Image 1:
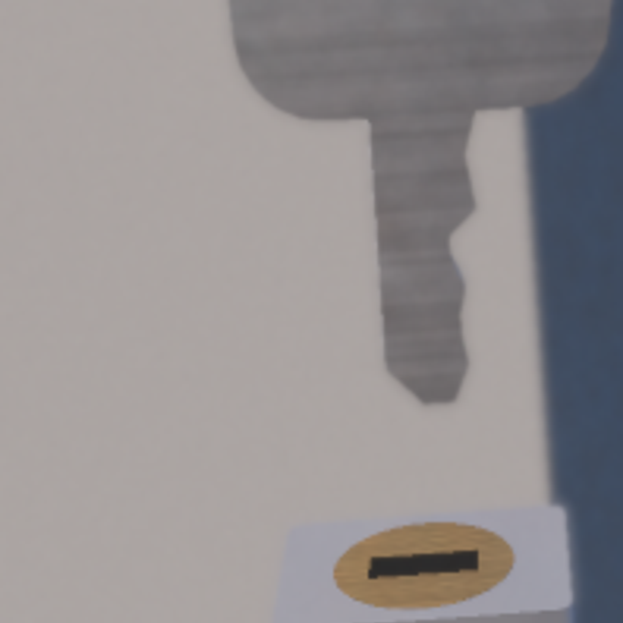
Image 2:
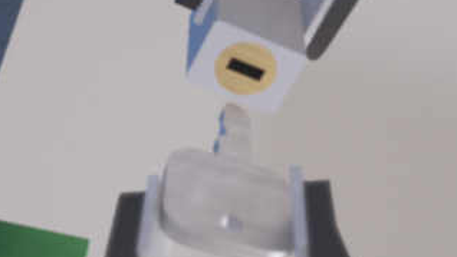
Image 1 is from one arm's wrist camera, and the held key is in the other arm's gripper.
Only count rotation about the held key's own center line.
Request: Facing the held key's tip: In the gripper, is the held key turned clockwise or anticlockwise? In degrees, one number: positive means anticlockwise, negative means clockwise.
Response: 24

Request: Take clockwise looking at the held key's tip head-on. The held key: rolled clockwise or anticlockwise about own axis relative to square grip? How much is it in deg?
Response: 24 degrees anticlockwise
